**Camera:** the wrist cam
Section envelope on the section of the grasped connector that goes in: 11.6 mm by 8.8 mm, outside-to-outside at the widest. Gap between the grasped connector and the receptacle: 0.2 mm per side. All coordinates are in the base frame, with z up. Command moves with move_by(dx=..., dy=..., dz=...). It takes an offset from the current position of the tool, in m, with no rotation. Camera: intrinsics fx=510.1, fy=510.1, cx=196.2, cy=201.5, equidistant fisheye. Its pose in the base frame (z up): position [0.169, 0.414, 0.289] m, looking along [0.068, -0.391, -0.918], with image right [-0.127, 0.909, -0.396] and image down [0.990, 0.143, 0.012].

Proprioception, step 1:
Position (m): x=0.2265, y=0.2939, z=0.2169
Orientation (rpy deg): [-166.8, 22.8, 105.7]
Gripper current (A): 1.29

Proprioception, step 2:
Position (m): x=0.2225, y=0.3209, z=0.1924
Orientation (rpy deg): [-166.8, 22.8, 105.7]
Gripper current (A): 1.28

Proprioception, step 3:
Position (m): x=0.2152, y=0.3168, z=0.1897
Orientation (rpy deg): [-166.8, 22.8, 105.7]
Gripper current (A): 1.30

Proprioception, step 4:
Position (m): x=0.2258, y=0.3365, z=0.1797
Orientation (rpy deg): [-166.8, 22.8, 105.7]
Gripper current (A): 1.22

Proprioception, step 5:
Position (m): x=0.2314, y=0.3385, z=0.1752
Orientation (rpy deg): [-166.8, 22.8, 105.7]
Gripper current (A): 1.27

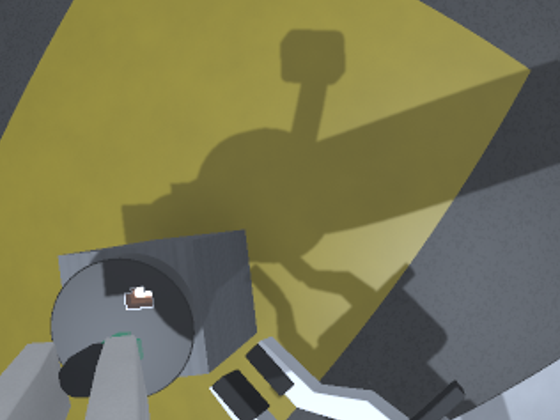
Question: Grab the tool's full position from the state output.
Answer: x=0.2314, y=0.3385, z=0.1752
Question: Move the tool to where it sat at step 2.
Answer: move_by(dx=-0.0089, dy=-0.0176, dz=0.0172)
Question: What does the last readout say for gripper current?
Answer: 1.27 A
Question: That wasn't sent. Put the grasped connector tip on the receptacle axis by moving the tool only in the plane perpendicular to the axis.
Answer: move_by(dx=-0.0062, dy=-0.0043, dz=0.0011)
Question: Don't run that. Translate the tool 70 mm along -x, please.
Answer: move_by(dx=-0.0700, dy=0.0000, dz=0.0000)
